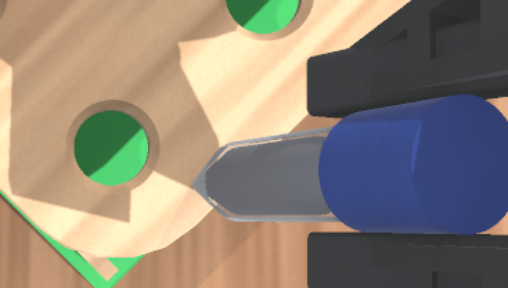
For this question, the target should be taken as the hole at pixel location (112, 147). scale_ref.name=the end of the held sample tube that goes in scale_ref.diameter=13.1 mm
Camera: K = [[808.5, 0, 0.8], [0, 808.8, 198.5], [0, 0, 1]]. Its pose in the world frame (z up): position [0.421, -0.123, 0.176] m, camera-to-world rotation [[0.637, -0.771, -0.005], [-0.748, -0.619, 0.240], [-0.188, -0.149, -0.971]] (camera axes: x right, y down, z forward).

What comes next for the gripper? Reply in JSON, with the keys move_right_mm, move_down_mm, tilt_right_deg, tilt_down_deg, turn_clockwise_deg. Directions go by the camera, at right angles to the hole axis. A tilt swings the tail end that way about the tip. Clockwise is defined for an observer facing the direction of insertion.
{"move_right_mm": -15.5, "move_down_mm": -6.6, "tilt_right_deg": -19, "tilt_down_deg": 2, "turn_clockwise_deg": 0}
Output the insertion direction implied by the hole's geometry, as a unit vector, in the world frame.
[0.02, 0.23, -0.97]
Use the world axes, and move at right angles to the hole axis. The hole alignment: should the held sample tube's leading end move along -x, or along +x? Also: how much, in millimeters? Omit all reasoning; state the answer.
-x, 5 mm
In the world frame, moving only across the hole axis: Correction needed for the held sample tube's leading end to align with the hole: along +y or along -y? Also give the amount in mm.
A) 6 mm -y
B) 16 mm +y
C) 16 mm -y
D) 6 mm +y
B
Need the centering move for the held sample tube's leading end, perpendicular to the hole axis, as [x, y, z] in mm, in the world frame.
[-4.7, 15.7, 3.6]
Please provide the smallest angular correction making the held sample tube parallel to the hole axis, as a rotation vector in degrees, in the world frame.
[-13, -13, -3]
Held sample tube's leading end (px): [201, 184]
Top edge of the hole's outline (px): [112, 108]
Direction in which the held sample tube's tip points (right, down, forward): [-0.30, 0.02, 0.95]
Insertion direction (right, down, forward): [0.03, -0.01, 1.00]
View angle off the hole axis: 7 degrees
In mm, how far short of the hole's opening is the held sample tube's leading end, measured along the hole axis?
Unclear from nearly end-on: about 0 to 9 mm. A look from the side would help.
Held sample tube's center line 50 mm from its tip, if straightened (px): [297, 182]
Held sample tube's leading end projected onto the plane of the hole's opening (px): [200, 184]
